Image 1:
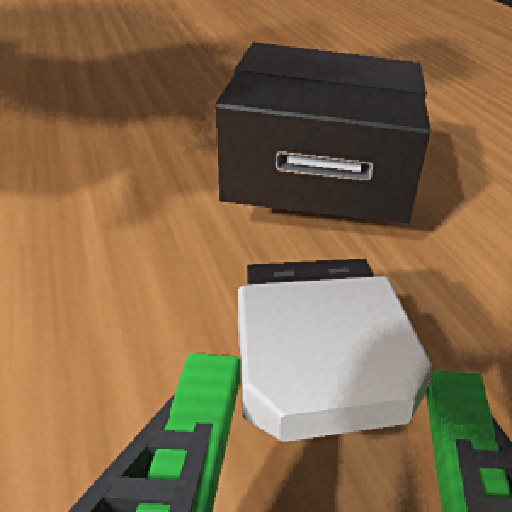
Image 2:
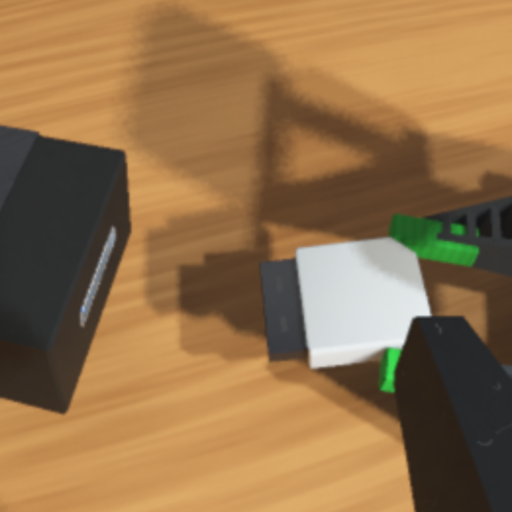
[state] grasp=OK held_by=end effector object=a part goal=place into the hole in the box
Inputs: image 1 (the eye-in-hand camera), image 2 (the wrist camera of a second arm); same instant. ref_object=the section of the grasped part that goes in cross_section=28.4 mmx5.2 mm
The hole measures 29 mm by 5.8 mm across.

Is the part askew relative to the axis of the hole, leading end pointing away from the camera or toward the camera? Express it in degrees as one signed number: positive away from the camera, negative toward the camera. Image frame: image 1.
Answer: 11
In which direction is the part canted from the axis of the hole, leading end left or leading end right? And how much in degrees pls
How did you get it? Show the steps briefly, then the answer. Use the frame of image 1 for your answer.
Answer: Leading end at [307, 269]
30 mm back along its center line: [333, 364]
If it were straight, that would be at [288, 383]
The difference has a component of 40.7 px right
At about 5.45 px/mm, that's 40.7 / 5.45 = 7.5 mm
Its back end leans asin(7.5 / 30) = 14° that way, so its leading end points left
=> 14° left
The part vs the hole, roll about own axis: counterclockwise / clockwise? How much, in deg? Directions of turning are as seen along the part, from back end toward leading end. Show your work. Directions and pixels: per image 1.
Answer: Across its leading end, its midline runs from [246, 273] to [365, 266]
Matched to the hole, that would run from [246, 273] to [365, 266]
So it's rolled about 0°
=> 0°
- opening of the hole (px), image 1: [324, 166]
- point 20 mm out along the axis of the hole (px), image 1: [317, 204]
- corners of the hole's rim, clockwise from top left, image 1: [277, 152], [371, 164], [369, 179], [277, 168]
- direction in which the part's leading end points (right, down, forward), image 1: [-0.23, -0.41, 0.88]
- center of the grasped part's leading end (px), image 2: [264, 311]
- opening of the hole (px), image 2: [98, 275]
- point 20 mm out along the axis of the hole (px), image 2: [171, 290]
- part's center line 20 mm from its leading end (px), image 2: [340, 302]
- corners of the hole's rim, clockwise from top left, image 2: [113, 226], [114, 239], [82, 326], [80, 314]
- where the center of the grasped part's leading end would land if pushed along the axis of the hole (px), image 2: [98, 275]
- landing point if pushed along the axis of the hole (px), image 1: [324, 169]
